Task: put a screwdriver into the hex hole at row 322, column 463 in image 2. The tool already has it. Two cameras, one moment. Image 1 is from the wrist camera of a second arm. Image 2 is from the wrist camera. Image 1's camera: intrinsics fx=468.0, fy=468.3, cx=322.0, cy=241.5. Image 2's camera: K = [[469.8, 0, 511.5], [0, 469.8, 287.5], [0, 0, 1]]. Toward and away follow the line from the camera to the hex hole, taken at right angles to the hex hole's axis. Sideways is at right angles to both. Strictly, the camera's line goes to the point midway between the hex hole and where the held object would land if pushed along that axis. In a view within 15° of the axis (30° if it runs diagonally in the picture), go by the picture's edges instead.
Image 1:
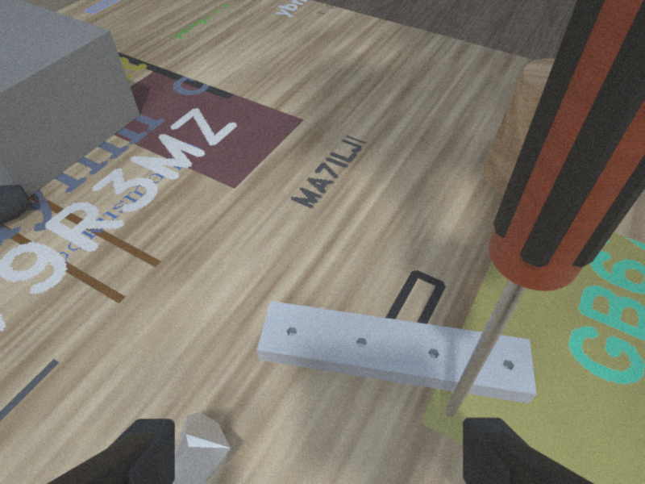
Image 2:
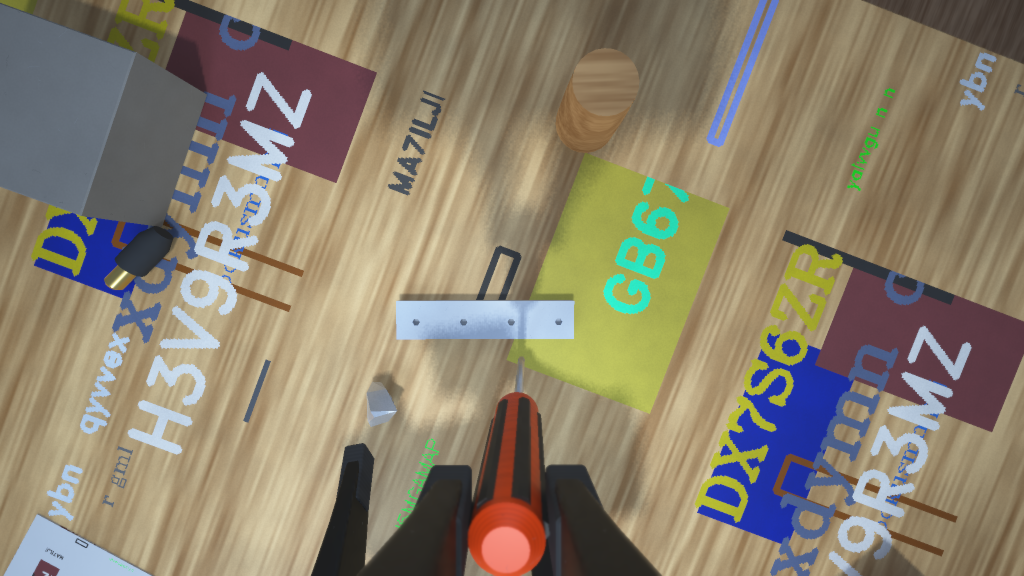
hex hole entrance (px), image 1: [361, 342]
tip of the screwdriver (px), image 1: [450, 412]
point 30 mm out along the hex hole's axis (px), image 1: [368, 295]
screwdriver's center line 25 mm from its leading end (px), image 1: [465, 382]
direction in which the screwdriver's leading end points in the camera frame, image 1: [0.05, 0.61, 0.79]
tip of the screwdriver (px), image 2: [521, 359]
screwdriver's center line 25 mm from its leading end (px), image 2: [520, 370]
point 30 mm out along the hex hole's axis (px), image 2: [457, 328]
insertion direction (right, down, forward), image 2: [-0.01, -0.03, 1.00]
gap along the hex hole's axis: 0.2 mm
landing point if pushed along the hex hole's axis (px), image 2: [521, 359]
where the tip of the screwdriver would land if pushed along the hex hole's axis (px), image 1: [449, 412]

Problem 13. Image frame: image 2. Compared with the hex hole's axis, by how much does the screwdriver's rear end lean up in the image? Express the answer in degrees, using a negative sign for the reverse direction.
-2

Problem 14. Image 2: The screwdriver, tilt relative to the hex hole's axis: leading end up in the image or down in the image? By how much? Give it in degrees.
2° up

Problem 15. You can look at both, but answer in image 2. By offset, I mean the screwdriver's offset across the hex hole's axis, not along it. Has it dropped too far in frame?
Yes

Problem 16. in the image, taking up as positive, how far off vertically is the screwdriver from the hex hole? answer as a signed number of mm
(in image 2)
-19.5 mm

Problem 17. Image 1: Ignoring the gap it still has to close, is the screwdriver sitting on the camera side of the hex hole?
Yes

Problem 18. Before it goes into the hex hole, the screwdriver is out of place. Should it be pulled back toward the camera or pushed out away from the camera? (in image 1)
Pushed out
